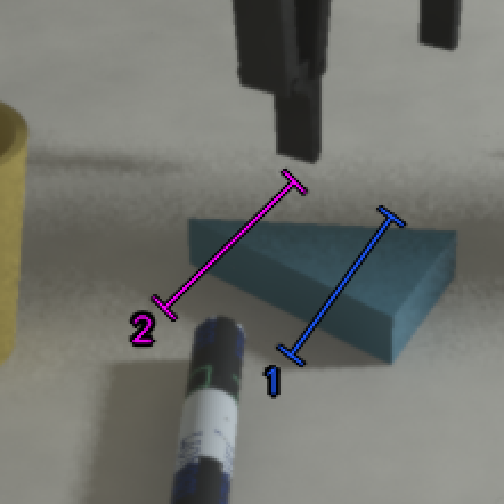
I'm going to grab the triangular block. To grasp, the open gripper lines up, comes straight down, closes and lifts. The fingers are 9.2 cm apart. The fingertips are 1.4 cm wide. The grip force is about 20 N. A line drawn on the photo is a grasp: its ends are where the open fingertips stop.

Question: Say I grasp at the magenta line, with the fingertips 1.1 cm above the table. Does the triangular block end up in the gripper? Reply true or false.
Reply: true
